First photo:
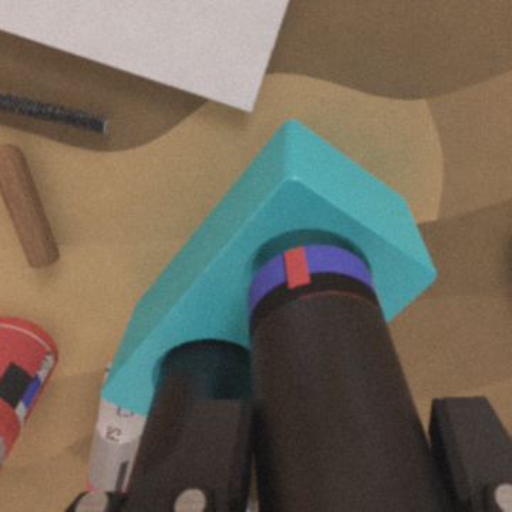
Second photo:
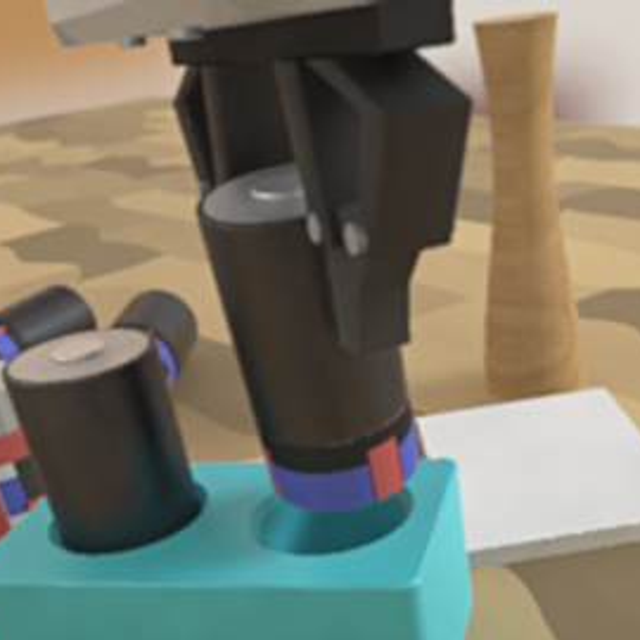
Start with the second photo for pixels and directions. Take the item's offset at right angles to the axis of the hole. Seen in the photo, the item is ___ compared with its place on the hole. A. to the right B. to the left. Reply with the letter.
A
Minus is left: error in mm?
4.8 mm
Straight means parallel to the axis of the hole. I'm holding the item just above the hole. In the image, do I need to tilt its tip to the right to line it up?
No
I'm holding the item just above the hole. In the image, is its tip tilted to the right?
Yes
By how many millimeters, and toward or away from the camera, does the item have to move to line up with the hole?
1.3 mm toward the camera.
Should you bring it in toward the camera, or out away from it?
In toward the camera
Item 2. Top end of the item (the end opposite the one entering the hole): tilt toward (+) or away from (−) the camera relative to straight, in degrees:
7°
